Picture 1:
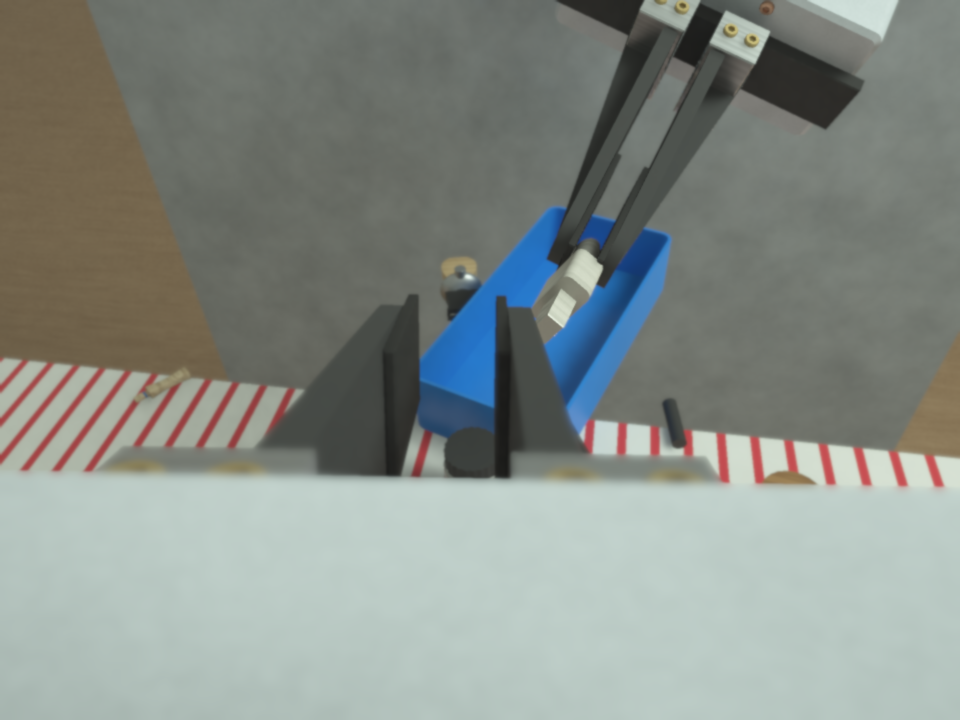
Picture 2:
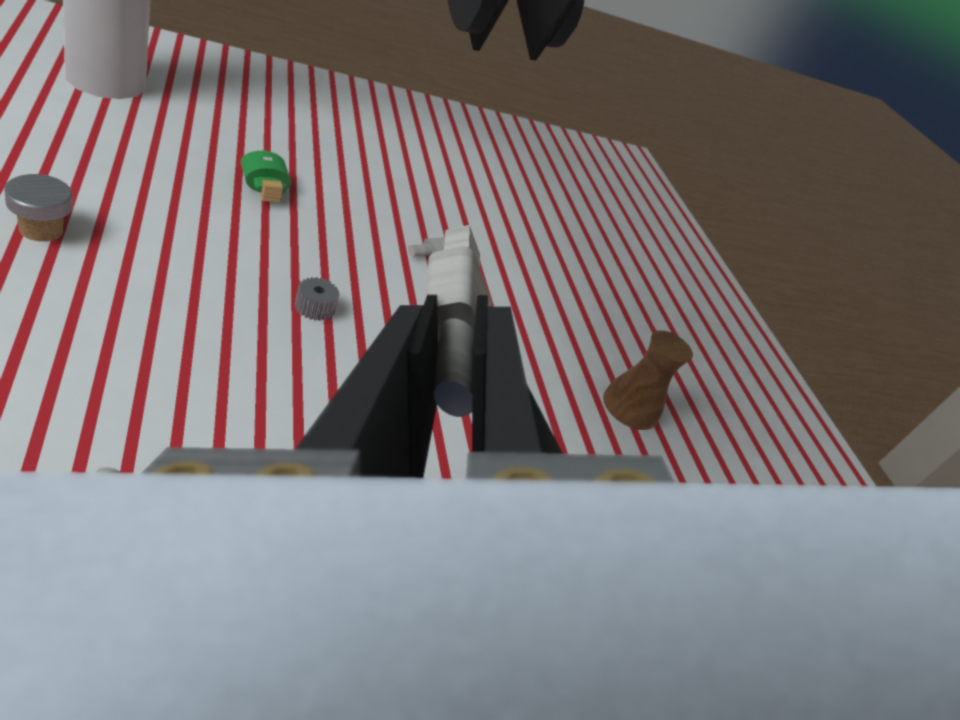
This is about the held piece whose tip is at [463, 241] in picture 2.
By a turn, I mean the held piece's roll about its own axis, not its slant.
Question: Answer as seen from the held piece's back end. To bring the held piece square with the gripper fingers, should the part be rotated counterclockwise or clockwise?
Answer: clockwise

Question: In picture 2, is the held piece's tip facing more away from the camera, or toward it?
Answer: away
